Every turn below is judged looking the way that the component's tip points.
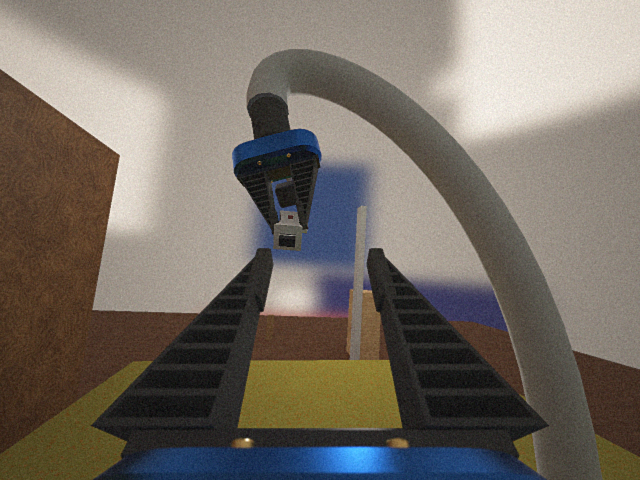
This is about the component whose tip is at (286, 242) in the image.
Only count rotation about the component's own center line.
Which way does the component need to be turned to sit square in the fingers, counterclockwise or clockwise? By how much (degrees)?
20° clockwise

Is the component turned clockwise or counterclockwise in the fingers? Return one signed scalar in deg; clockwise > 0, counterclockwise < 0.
-20
